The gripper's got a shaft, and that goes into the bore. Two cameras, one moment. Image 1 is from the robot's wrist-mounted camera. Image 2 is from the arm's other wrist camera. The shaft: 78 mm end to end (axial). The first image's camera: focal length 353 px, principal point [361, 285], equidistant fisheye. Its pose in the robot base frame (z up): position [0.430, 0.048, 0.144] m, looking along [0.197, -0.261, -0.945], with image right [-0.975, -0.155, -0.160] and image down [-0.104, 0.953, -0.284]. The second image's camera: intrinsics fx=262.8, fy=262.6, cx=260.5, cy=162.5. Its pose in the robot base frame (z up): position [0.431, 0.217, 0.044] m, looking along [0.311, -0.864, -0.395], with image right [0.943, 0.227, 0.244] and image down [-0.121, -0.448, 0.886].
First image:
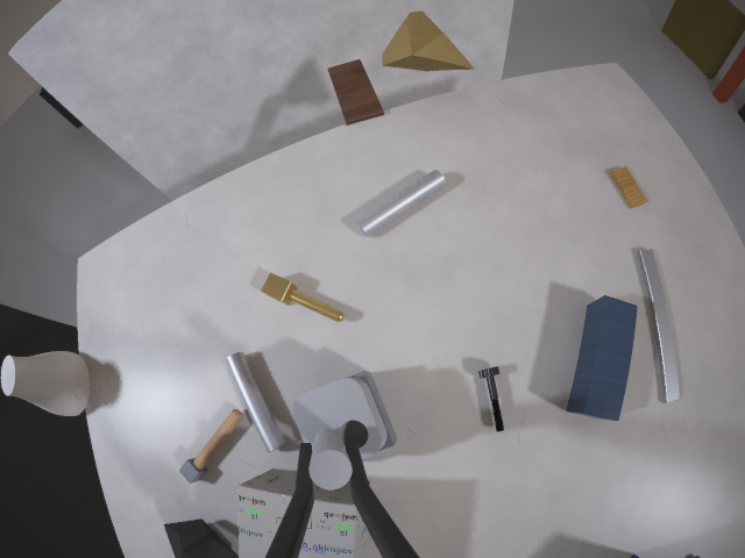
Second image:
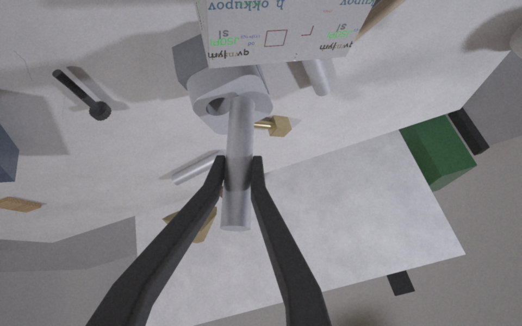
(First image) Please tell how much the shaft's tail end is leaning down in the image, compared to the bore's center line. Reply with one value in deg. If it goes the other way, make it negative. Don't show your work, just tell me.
-2
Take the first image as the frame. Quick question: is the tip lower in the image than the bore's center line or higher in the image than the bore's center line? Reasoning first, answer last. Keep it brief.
Tip at [328, 441], bore at [353, 434]
Gap along the axis ≈ 4.5 mm
Pushed straight in, it lands at [330, 440]
Its miss has a component of 6.7 px down in the image
Scale that way ≈ 1.63 px/mm
Offset = 6.7 / 1.63 = 4.1 mm
Final answer: Lower
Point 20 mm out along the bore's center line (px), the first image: [344, 440]
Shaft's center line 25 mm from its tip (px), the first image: [328, 448]
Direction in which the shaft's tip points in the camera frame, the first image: [-0.10, 0.30, 0.95]
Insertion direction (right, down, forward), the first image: [0.23, 0.26, 0.94]
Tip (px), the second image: [242, 103]
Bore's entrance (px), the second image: [219, 107]
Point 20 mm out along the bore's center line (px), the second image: [227, 132]
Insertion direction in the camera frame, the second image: [-0.31, -0.86, 0.41]
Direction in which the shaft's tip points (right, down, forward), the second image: [0.02, -0.91, 0.41]
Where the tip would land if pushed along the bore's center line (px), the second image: [240, 98]
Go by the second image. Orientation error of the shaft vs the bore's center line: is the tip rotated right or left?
Right
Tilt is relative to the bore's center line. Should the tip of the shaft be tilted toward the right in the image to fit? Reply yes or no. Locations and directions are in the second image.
no
